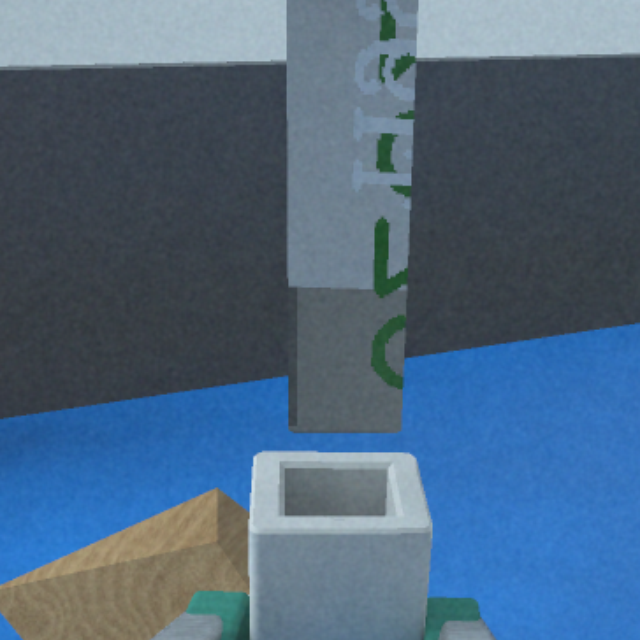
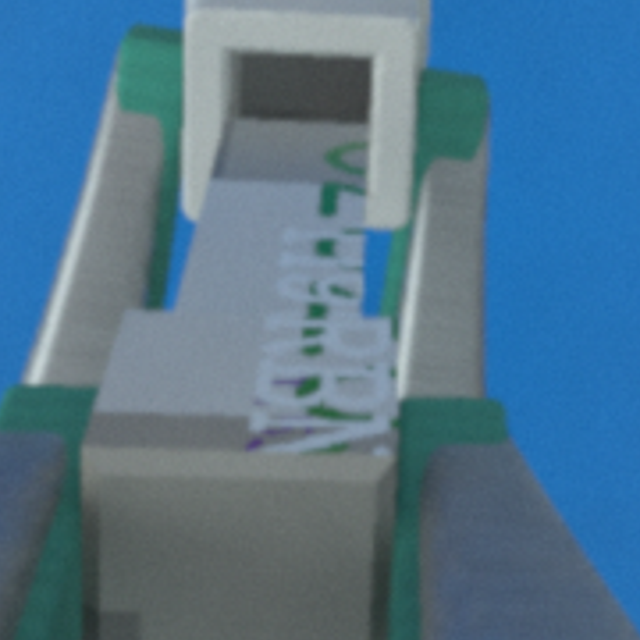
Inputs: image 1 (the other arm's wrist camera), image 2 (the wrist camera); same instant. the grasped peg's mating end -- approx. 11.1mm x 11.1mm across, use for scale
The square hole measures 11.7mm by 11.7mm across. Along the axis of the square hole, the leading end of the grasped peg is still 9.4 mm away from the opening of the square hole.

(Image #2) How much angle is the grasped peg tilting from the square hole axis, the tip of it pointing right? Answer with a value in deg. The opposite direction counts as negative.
+1

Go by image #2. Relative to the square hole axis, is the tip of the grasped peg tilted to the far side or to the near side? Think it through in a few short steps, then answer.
If it were straight, the grasped peg would be seen about 23° from end-on
It's seen about 20° from end-on
Its rear end leans 23 - 20 = 3° to the near side, so its tip points to the far side
Final answer: Far side

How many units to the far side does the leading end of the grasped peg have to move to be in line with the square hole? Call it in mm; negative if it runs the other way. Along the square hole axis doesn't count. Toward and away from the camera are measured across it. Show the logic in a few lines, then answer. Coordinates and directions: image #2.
Image #2: tip at [295, 187], square hole at [300, 123]
Image #1: tip at [342, 415], square hole at [339, 487]
Let g be the gap along the axis, d the offset away from image #2's camera, and s the offset to the right in image #2
s ≈ 0.1 mm
In image #2 it looks 5.0 mm out along the axis: 0.37 g + 0.93 d = 5.0
In image #1 it looks 7.5 mm out along the axis: 0.89 g - 0.46 d = 7.5
Solving: g = 9.3 mm, d = 1.7 mm
Final answer: -1.7

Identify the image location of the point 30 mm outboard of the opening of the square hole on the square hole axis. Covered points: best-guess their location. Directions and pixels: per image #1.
[348, 214]

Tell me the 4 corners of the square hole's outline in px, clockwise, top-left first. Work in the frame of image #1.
[284, 463], [388, 464], [397, 513], [284, 513]

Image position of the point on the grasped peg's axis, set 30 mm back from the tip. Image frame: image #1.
[347, 113]

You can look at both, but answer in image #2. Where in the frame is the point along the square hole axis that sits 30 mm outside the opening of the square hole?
[284, 281]

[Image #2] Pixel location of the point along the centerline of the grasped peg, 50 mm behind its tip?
[252, 484]

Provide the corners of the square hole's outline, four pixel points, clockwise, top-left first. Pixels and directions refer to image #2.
[228, 52], [374, 59], [368, 191], [226, 186]

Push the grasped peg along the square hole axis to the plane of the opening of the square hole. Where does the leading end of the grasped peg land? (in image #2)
[299, 142]

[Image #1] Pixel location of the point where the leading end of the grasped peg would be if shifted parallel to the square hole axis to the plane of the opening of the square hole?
[340, 494]
